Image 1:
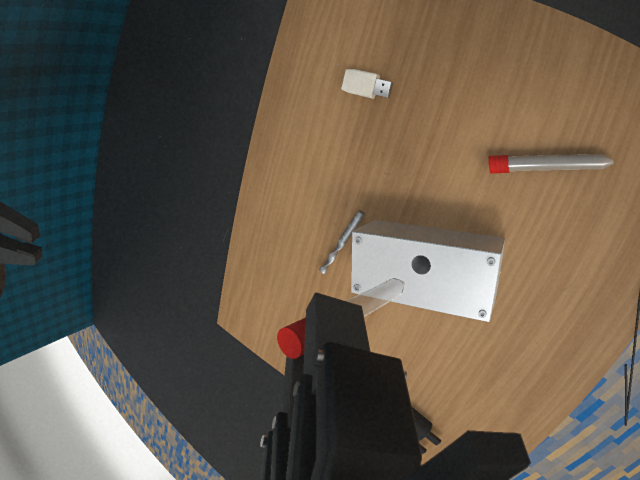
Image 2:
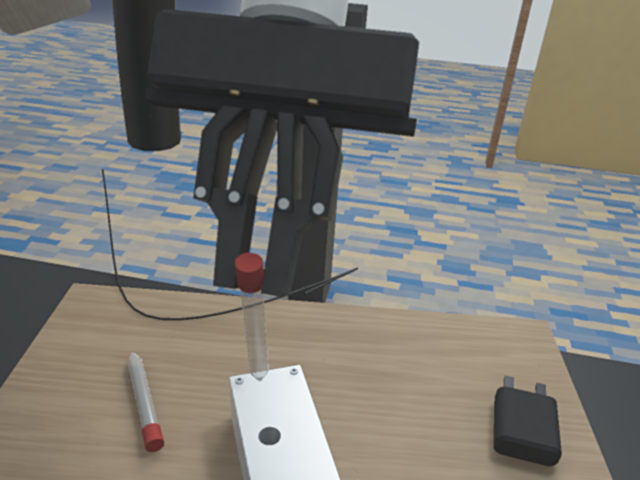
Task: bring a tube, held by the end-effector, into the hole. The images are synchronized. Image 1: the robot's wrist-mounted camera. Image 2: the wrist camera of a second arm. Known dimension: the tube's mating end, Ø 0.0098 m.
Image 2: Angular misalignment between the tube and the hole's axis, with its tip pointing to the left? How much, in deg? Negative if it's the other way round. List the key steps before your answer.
Tip at (259, 379)
50 mm back along its center line: (254, 317)
If it were straight, that would be at (259, 306)
The difference has a component of 4.8 px to the left
At about 2.13 px/mm, that's 4.8 / 2.13 = 2.3 mm
Its tail end leans asin(2.3 / 50) = 3° that way, so its tip points to the right
So: -3
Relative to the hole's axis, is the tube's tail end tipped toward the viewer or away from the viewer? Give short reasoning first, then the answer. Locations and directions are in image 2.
If it were straight, the tube would be seen about 43° from end-on
It's seen about 35° from end-on
Its tail end leans 43 - 35 = 8° toward the viewer, so its tip points away from the viewer
So: toward
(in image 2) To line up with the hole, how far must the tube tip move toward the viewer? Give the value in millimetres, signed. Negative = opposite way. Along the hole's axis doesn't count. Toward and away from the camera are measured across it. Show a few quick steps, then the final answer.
Image 2: tip at (259, 379), hole at (269, 435)
Image 1: tip at (402, 282), hole at (421, 265)
Let g be the gap along the axis, d the offset away from image 2's camera, and s the offset to the right in image 2
s ≈ -5.2 mm
In image 2 it looks 28.2 mm out along the axis: 0.62 g + 0.79 d + 0.01 s = 28.2
In image 1 it looks -0.7 mm across the axis (right is positive): 0.91 d + 0.41 s = -0.7
Solving: g = 43.6 mm, d = 1.6 mm
So: 1.6
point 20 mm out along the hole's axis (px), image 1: (411, 275)
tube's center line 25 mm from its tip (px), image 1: (378, 296)
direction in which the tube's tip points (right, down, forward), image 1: [0.64, -0.16, 0.75]
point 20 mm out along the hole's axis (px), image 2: (269, 412)
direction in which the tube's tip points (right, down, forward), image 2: [-0.02, 0.74, 0.68]
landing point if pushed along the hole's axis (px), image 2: (260, 434)
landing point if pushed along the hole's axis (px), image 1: (425, 258)
